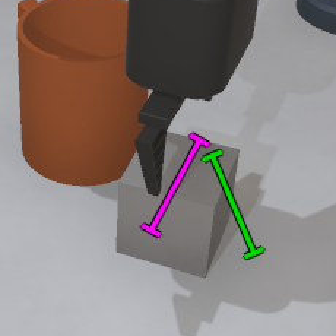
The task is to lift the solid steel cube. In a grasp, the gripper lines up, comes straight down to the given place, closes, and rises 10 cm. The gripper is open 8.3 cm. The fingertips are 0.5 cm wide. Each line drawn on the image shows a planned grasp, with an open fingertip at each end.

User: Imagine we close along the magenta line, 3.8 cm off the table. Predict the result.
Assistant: It's held firmly, and lifts cleanly.
